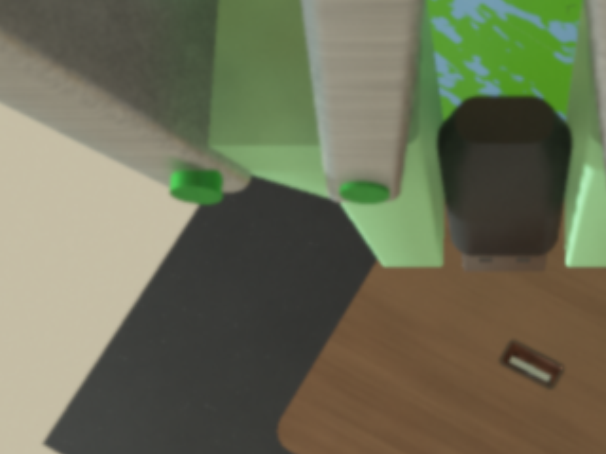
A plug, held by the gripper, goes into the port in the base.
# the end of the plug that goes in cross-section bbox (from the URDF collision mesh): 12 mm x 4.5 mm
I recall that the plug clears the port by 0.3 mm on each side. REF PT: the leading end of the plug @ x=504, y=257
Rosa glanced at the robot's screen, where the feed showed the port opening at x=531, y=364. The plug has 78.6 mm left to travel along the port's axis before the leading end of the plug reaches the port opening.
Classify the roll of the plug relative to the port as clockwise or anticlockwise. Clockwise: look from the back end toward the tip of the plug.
anticlockwise
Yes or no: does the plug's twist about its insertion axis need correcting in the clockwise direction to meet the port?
Yes
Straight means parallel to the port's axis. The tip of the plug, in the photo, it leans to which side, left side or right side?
left
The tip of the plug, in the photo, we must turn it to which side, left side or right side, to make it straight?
right
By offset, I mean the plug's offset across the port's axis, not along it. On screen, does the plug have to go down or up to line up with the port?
Up
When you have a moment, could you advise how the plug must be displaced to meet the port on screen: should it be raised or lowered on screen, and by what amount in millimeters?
Raised, 3 mm
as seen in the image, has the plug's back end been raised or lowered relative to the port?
it's been lowered.
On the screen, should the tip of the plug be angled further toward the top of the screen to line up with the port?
No
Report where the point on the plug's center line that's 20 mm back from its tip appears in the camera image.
x=504, y=210
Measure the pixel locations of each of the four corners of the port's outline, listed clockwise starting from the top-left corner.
x=512, y=341, x=562, y=367, x=551, y=387, x=501, y=361
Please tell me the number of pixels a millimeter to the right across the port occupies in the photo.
4.5
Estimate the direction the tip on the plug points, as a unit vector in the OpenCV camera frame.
[0.00, 0.23, 0.97]
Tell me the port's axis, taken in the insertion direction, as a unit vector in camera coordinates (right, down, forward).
[0.10, 0.27, 0.96]
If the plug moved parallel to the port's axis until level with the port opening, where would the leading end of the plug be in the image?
x=539, y=377
